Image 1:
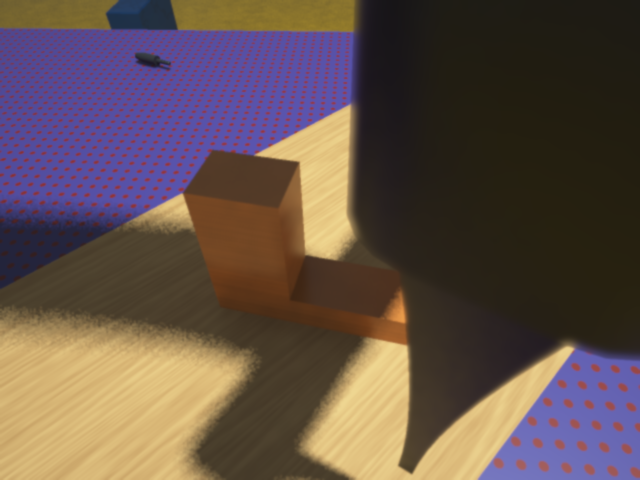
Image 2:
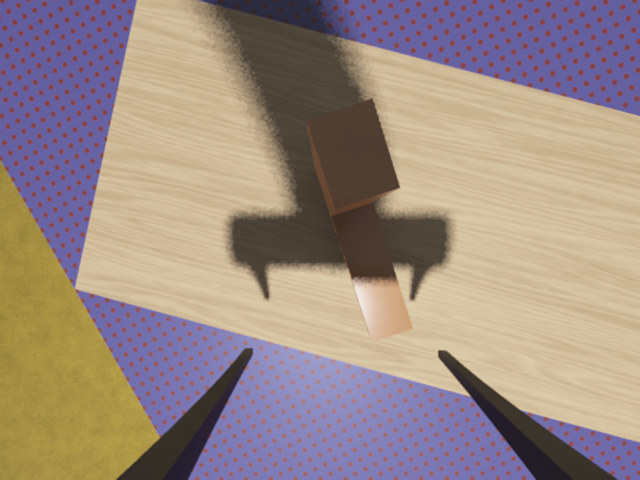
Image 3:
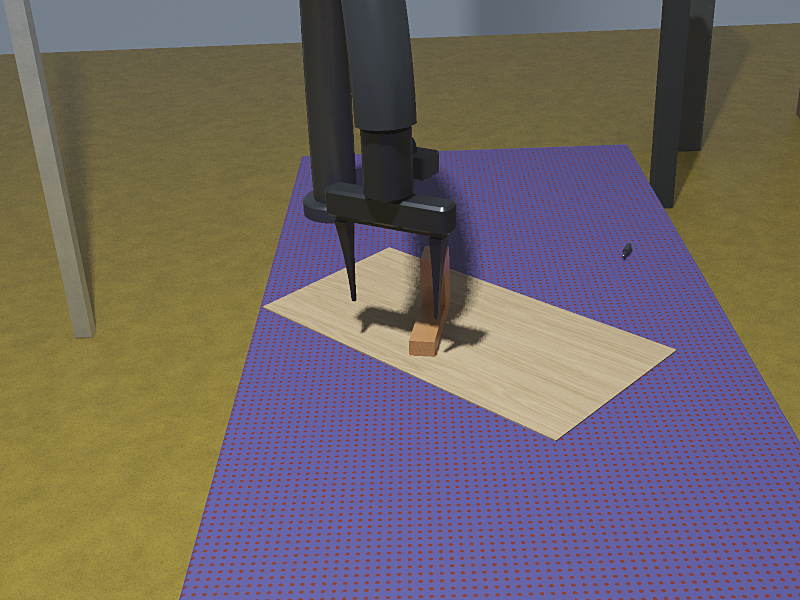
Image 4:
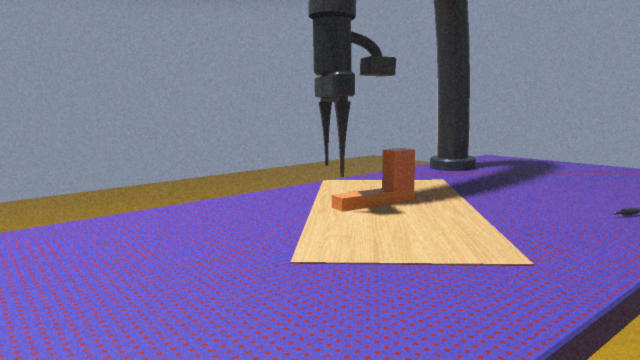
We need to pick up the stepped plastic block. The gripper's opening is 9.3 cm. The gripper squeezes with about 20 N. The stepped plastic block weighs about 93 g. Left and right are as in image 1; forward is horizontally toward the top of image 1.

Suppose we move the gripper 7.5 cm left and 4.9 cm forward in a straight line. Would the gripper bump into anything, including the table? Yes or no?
No
